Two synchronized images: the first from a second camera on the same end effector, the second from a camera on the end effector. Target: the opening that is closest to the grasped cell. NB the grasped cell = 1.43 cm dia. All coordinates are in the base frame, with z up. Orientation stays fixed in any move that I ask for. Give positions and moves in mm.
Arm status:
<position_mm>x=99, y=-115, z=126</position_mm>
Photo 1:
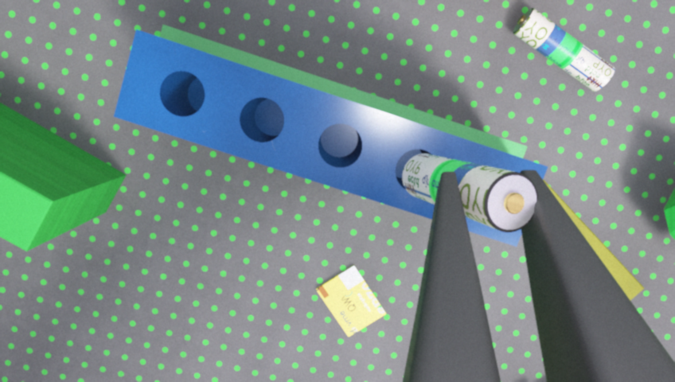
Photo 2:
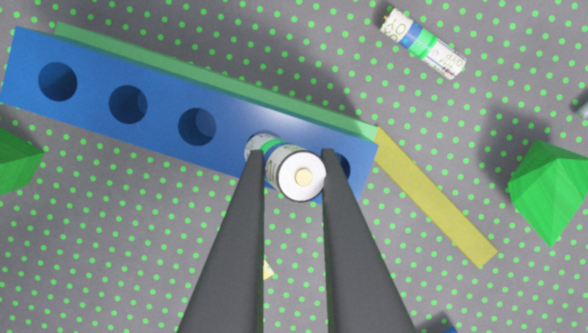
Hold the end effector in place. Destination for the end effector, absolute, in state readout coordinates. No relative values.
x=99, y=-115, z=126
